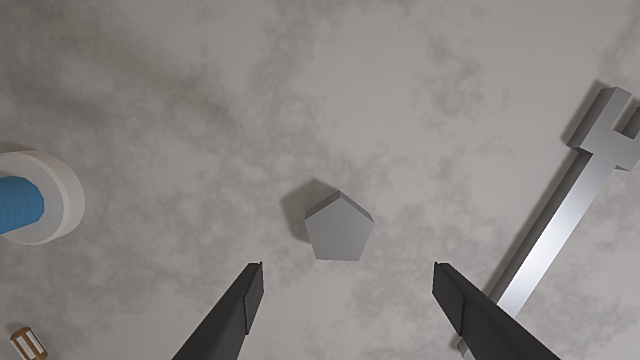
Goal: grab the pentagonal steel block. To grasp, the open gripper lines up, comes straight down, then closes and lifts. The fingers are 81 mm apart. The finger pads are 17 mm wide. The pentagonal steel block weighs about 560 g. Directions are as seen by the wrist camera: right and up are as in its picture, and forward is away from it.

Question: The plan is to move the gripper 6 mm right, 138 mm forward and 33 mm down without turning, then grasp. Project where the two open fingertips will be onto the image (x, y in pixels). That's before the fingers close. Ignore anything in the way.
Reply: [298, 261] and [381, 261]

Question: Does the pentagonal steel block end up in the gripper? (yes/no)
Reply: no

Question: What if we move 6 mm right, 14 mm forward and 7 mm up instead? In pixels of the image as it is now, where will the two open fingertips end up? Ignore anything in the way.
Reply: [280, 255] and [434, 255]

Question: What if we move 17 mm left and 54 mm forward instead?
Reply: [253, 249] and [374, 249]

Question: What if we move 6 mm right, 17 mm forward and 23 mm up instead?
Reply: [280, 224] and [431, 224]
